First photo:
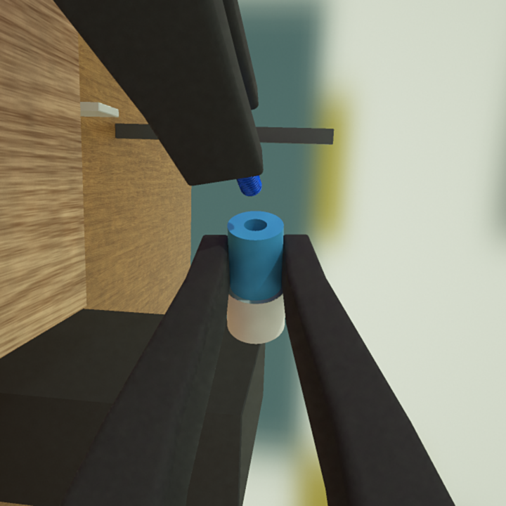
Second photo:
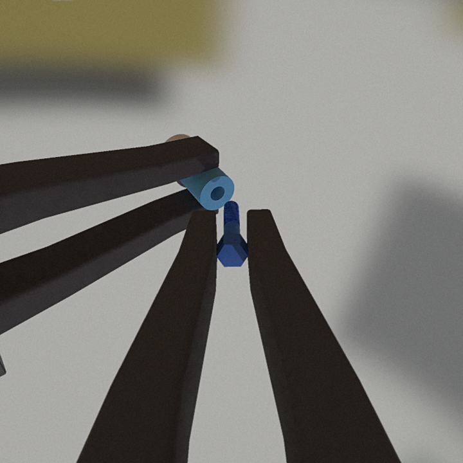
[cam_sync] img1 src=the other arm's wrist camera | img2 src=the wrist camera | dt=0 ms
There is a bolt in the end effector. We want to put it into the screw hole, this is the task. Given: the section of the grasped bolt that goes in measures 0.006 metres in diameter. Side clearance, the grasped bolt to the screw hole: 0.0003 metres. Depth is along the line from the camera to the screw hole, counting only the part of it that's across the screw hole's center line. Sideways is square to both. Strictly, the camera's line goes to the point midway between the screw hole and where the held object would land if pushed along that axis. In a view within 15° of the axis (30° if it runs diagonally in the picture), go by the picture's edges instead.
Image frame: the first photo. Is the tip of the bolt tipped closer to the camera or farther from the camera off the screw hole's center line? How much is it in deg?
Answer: farther, 30 degrees
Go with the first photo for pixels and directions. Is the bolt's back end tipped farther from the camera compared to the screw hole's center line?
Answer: no
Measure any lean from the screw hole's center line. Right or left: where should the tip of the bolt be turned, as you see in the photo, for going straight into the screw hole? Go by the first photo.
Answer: left
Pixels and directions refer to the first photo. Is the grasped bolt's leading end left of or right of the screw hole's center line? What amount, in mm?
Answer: left, 1.1 mm
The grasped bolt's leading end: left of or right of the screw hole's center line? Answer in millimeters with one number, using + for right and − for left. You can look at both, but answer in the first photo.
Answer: -1.1
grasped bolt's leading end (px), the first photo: [251, 187]
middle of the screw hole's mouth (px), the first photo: [255, 224]
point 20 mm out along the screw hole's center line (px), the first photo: [255, 158]
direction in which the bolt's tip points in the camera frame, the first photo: [0.19, 0.42, 0.89]
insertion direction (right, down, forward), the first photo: [0.01, 0.82, 0.57]
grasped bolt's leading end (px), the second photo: [231, 207]
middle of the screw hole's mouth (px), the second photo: [217, 193]
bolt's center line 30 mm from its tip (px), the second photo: [232, 247]
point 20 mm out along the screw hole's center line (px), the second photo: [243, 219]
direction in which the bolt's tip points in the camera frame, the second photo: [-0.01, -0.49, 0.87]
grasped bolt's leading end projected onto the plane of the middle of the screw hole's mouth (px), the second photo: [216, 191]
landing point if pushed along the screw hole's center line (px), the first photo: [251, 226]
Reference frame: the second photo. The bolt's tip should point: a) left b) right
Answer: a
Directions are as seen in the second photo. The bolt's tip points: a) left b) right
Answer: b
